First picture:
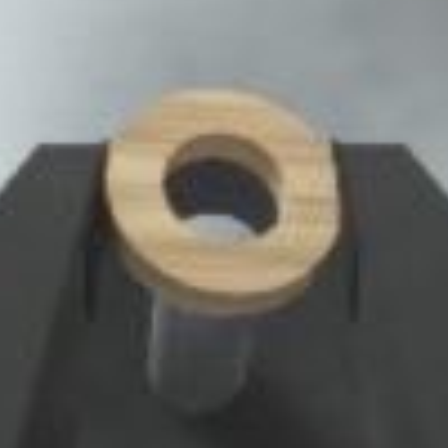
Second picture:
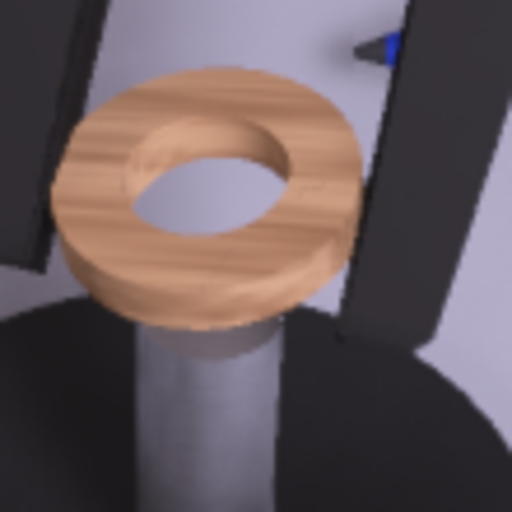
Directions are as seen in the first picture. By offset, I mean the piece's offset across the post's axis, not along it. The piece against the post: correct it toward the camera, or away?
toward the camera
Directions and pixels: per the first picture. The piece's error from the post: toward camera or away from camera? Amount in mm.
Away from camera, 1.1 mm.
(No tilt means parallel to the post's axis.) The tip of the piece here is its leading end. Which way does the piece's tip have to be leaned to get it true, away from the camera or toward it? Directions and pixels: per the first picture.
Away
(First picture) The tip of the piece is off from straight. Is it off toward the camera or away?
toward
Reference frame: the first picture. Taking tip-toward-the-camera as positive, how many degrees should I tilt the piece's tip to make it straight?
-8 degrees
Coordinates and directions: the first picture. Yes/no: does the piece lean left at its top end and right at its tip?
no
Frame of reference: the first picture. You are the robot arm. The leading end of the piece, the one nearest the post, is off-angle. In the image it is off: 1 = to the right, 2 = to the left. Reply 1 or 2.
2
